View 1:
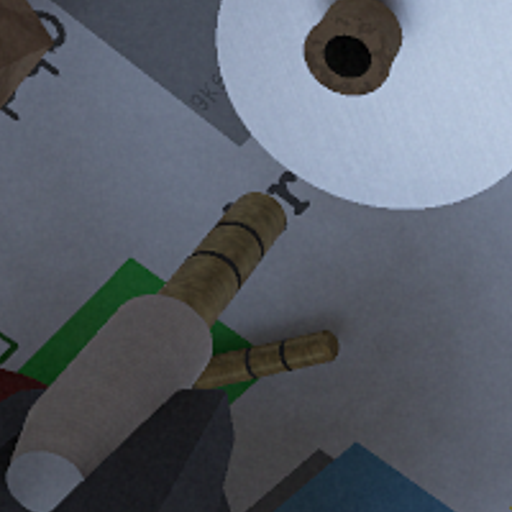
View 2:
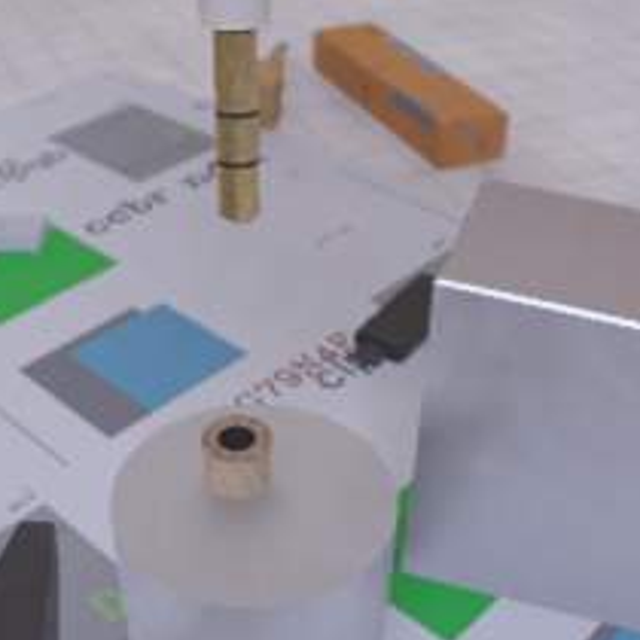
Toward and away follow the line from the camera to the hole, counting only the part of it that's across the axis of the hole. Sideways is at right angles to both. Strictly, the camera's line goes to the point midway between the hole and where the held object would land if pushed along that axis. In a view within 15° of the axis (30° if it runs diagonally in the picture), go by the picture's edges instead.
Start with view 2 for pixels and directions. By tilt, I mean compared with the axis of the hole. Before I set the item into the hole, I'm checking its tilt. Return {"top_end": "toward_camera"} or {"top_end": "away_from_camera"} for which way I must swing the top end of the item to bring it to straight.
{"top_end": "toward_camera"}
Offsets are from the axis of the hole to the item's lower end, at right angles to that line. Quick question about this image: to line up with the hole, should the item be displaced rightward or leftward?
It should be displaced leftward.
